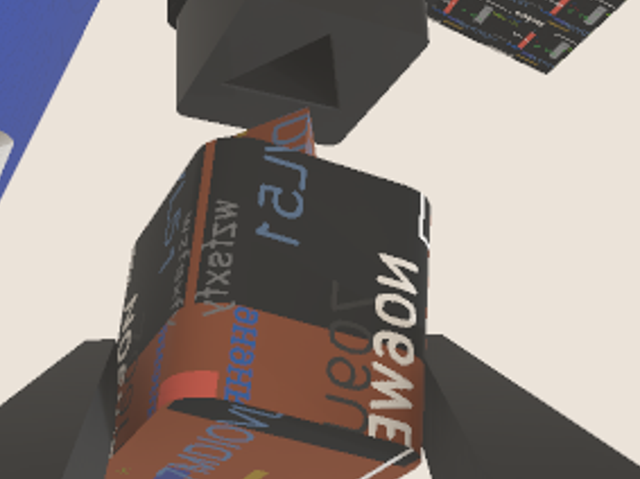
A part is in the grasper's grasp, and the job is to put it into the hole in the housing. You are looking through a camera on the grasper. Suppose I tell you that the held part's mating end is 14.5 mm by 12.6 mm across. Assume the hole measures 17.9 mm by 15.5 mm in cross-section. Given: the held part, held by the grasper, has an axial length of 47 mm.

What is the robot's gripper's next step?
Tilt the part's rear end 6° right and 4° to the far side, pivoting on its tip. Shift the part 2.1 mm right and 1.0 mm to the far side. Then push it straight in.
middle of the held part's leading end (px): (283, 138)
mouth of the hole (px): (297, 77)
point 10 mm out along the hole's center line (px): (299, 139)
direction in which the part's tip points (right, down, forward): [0.11, -0.89, 0.45]
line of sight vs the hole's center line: 55°
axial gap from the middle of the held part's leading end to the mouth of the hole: 10.3 mm
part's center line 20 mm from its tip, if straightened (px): (287, 272)
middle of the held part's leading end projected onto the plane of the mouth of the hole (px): (281, 74)
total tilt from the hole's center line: 7°
